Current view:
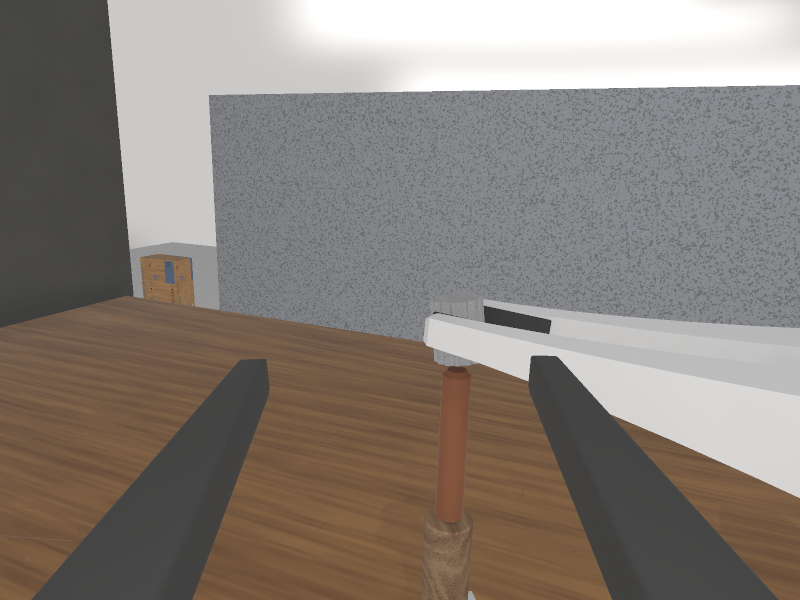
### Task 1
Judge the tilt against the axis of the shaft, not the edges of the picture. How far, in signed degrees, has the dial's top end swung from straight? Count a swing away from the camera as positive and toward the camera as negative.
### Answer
+2°
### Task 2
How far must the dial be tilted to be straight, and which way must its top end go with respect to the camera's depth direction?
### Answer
2 degrees, top end toward the camera
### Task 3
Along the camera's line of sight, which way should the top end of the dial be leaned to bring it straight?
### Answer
Toward the camera
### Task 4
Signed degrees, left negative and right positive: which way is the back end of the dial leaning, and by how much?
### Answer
-7°
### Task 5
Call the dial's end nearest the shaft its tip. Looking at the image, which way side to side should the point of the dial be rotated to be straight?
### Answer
Left
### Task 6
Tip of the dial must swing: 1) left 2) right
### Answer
1
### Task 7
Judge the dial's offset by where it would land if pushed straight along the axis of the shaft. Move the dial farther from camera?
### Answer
No
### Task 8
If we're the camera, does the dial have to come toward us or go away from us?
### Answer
toward us
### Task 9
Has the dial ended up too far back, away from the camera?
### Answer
Yes
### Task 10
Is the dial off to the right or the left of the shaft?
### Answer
It's off to the right.
